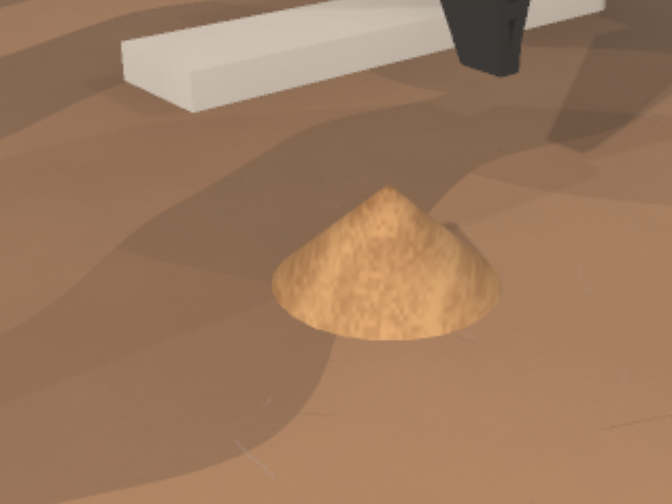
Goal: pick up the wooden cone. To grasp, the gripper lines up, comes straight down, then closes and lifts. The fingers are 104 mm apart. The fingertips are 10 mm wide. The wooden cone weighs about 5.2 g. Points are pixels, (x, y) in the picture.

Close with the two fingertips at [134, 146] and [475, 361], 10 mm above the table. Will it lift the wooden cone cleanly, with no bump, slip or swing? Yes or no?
No
